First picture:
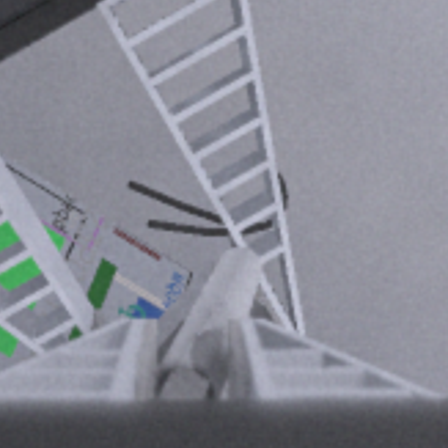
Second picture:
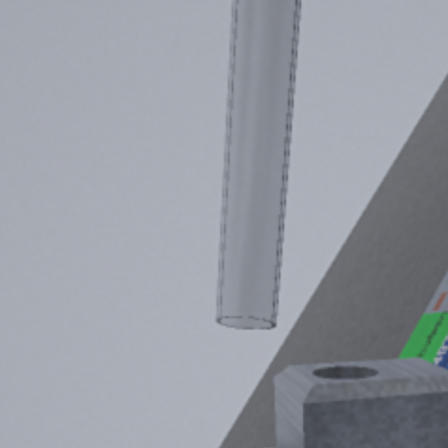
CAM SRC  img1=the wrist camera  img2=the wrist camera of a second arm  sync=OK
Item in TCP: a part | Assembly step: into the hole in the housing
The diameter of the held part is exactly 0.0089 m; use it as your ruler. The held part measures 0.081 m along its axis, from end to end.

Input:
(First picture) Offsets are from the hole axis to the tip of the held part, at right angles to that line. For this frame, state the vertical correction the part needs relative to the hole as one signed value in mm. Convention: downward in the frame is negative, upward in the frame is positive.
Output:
-21 mm
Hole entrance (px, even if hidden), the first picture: (217,355)
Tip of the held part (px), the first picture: (240,268)
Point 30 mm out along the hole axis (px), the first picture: (221,400)
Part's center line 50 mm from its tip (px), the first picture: (211,332)
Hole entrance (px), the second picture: (345,372)
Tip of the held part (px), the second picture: (246,322)
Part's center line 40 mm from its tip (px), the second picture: (265,29)
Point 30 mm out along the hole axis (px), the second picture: (343,196)
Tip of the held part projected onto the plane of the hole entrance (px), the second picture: (249,393)
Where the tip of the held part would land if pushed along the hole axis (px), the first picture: (237,258)
